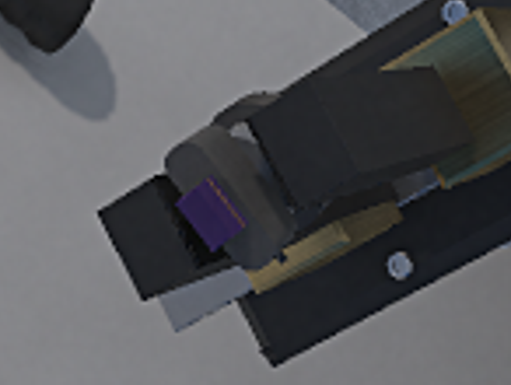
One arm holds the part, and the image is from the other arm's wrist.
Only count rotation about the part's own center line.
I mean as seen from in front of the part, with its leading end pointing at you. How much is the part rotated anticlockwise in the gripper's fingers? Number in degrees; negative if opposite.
6
